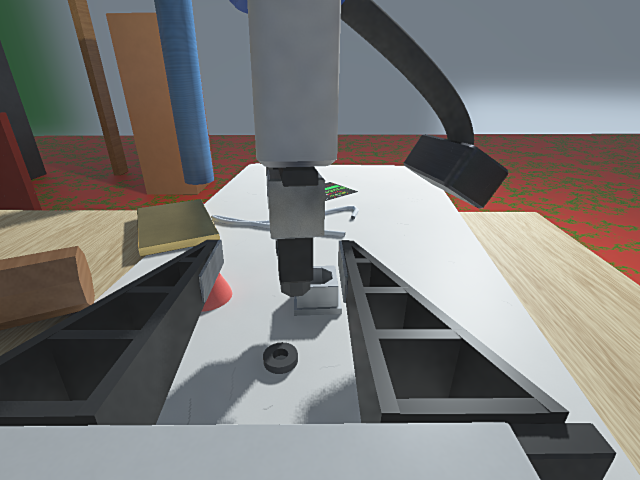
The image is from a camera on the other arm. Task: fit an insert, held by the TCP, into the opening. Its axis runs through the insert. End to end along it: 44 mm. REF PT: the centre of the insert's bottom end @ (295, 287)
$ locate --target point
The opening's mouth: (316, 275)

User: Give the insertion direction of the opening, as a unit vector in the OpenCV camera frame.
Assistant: [0.01, 0.90, 0.43]
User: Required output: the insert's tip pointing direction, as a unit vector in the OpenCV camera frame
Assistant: [0.00, 0.85, 0.53]
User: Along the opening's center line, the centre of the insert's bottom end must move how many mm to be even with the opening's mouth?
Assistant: 3 mm
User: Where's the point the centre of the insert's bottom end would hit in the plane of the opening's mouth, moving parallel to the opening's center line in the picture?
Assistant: (295, 291)
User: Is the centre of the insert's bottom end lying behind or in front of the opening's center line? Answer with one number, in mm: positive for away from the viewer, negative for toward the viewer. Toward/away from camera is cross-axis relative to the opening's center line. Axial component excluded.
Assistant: -17
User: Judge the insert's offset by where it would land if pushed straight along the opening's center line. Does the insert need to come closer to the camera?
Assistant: No.
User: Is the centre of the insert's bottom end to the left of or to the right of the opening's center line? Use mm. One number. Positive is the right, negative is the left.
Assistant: -13
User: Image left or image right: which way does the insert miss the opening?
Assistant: Image left
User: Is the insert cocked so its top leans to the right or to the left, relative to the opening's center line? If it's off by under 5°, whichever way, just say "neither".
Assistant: neither
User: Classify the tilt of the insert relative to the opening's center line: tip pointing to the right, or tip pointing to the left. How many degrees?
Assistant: 0°
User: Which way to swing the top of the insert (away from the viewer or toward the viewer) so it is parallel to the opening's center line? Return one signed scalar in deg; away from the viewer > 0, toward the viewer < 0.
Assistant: 6
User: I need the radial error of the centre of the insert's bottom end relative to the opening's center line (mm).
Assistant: 22
